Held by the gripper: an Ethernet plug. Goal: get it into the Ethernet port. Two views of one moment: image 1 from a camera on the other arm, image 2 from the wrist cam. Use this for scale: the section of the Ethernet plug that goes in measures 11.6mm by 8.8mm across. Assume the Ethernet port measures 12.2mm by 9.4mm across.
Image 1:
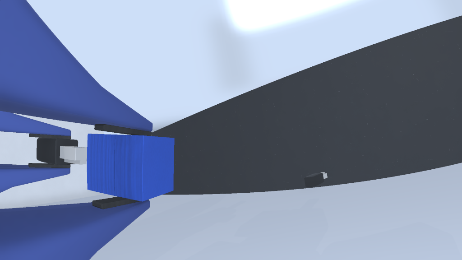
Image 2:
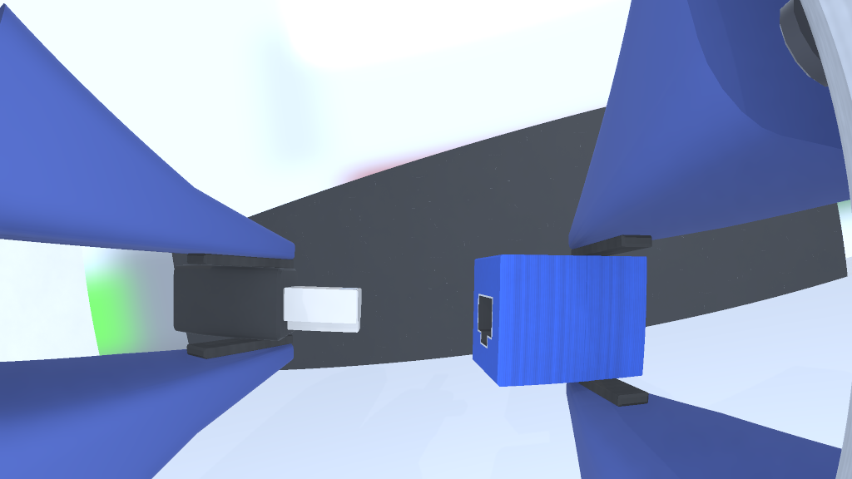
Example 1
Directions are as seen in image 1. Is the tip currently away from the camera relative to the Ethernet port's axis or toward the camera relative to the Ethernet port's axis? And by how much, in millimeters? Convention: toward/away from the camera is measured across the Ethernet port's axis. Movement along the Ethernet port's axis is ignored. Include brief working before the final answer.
Image 1: tip at x=83, y=154, Ethernet port at x=105, y=160
Image 2: tip at x=359, y=304, Ethernet port at x=484, y=315
Let g be the gap along the axis, d the offset away from image 1's camera, and s the offset downward in image 1
s ≈ -2.0 mm
In image 1 it looks 12.4 mm out along the axis: 0.72 g - 0.69 d - 0.01 s = 12.4
In image 2 it looks 25.8 mm out along the axis: 0.98 g + 0.22 d = 25.8
Solving: g = 24.6 mm, d = 7.7 mm
=> away, 7.7 mm

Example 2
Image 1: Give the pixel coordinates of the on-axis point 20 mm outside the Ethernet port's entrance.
x=77, y=157

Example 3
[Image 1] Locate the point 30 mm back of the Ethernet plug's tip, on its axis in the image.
x=53, y=150

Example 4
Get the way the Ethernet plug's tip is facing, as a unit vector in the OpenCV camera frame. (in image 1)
[0.97, 0.01, -0.24]

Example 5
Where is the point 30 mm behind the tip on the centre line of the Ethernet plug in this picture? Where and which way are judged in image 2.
x=223, y=298

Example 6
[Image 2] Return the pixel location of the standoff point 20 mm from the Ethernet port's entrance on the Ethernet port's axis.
x=381, y=314

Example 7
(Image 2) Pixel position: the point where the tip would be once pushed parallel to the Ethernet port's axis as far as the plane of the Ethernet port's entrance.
x=476, y=306

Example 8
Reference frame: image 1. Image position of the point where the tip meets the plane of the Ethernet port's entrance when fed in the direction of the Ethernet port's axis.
x=116, y=157

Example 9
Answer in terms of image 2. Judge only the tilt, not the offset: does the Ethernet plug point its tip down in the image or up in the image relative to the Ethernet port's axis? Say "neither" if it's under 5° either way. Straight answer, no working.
neither

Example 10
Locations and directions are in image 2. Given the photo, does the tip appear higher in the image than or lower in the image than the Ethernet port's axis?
higher

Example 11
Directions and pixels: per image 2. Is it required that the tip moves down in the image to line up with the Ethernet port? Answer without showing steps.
yes

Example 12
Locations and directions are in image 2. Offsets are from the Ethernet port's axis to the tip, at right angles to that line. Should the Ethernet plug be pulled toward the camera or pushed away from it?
pulled

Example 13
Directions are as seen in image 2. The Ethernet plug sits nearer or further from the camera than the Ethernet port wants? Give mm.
Further, 7.9 mm.
